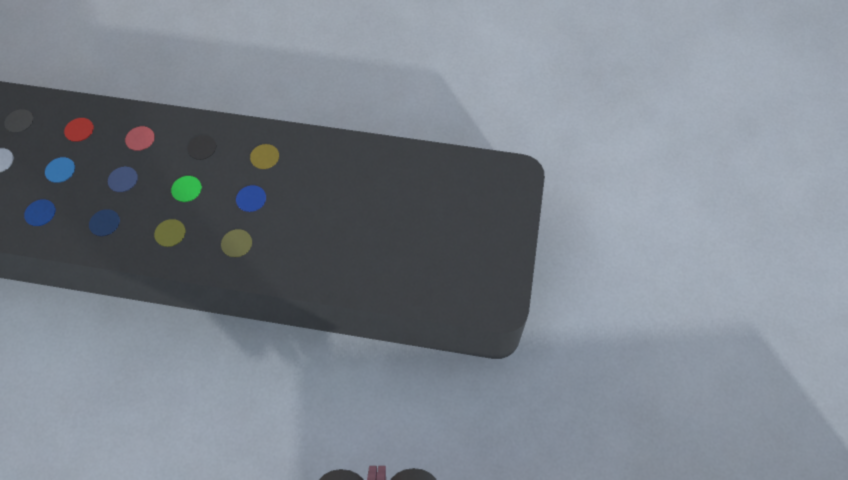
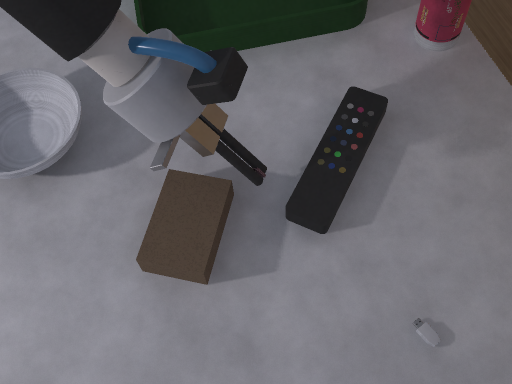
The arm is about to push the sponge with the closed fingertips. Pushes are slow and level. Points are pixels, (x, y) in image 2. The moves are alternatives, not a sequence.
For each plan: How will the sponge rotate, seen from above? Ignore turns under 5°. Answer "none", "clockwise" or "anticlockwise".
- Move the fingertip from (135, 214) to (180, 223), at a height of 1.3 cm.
none
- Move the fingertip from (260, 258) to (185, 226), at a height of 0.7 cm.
none
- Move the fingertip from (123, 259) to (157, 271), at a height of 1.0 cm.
anticlockwise
